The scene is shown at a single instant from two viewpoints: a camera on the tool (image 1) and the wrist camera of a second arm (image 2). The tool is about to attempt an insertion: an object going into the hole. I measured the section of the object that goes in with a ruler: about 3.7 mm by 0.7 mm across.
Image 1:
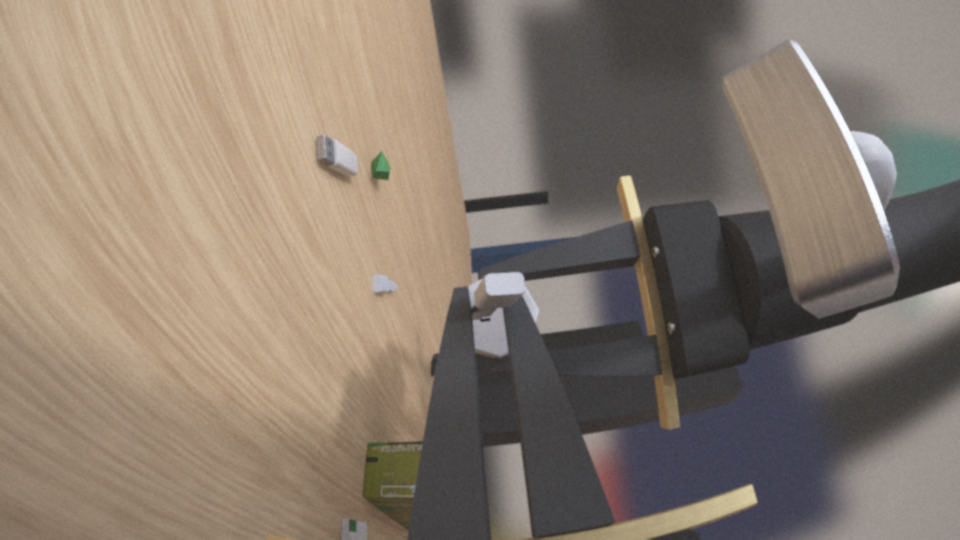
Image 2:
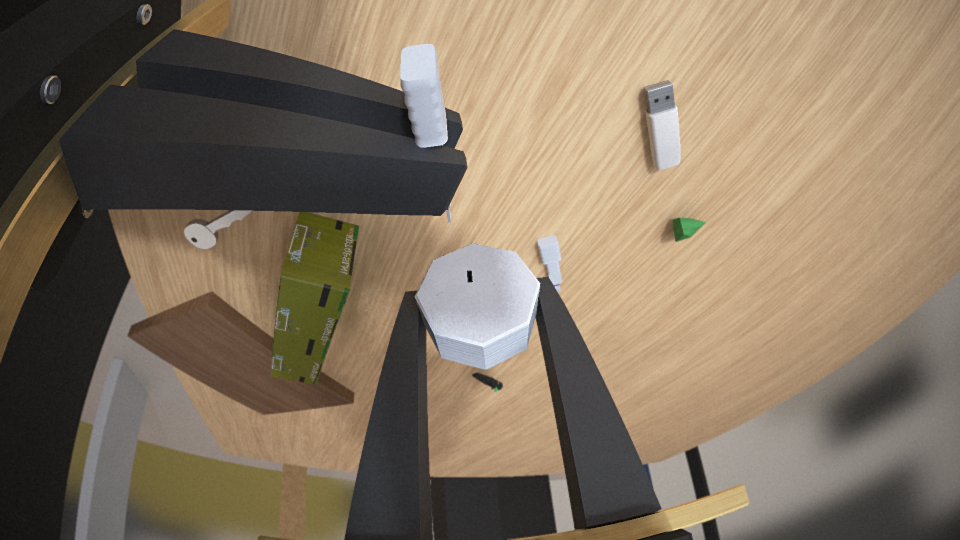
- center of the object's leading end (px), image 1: (475, 319)
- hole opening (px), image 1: (485, 319)
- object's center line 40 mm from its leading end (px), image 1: (497, 292)
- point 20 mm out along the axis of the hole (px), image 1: (482, 310)
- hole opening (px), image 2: (469, 276)
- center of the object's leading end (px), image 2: (449, 216)
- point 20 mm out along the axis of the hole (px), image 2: (463, 229)
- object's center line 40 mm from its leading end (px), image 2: (425, 100)
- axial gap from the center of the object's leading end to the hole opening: 22.5 mm
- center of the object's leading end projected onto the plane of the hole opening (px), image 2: (457, 270)
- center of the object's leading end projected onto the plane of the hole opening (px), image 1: (479, 328)
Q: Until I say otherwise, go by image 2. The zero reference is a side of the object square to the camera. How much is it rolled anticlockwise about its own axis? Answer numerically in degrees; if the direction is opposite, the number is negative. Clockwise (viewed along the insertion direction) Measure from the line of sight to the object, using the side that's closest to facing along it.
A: -6
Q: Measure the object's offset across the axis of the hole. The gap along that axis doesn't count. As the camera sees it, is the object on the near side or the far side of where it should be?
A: the far side
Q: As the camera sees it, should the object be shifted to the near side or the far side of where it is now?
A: the near side
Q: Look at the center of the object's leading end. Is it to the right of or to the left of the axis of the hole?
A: left
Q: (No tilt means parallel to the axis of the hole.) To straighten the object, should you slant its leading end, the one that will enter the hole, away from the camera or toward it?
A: toward
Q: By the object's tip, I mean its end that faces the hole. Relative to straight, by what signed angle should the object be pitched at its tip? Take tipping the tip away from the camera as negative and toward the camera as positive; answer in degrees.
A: +13°
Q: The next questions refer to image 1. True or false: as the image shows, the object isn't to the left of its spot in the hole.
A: False
